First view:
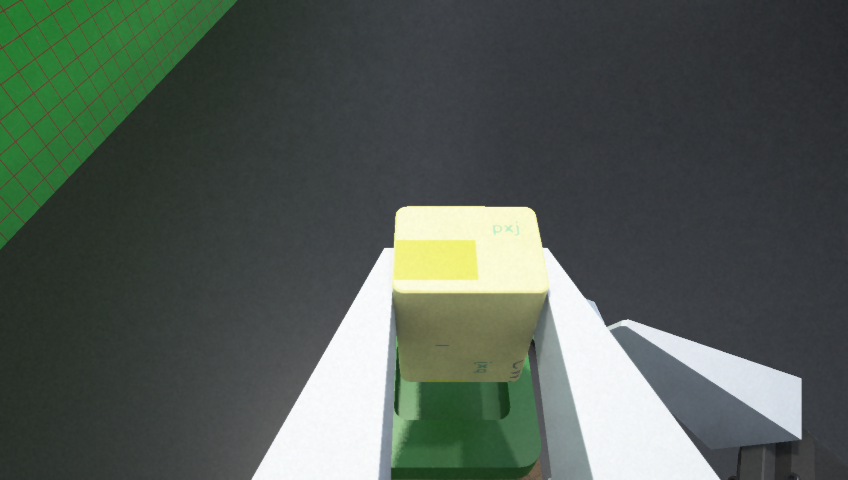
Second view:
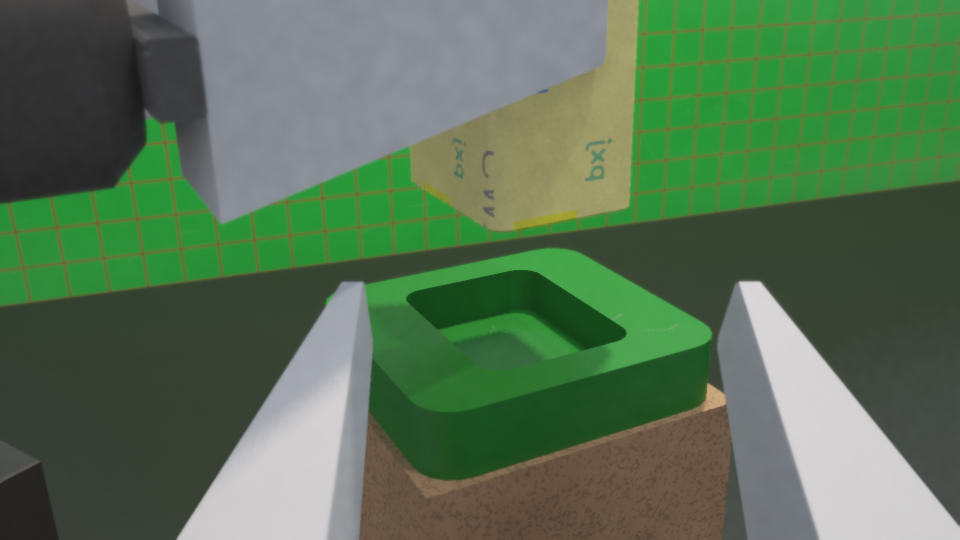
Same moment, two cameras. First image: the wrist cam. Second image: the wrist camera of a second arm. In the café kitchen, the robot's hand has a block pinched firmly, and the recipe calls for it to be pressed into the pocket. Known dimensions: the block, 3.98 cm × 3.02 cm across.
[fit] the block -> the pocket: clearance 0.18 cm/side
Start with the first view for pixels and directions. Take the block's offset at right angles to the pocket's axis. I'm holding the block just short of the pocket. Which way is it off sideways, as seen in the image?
Right.
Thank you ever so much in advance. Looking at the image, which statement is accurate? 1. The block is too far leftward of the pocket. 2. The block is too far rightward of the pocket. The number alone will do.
2
